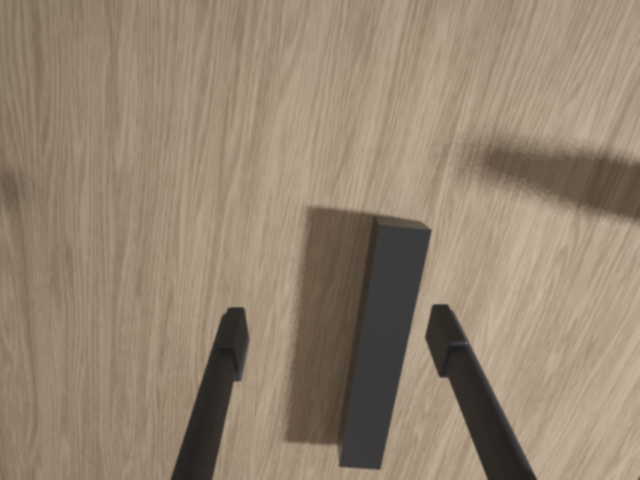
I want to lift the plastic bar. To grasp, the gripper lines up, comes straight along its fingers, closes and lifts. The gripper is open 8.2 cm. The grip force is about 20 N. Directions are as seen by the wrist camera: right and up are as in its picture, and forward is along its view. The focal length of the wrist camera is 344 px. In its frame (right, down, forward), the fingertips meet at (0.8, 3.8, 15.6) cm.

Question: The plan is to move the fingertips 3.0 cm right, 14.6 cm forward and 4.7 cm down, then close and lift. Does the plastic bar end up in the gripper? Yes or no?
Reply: Yes
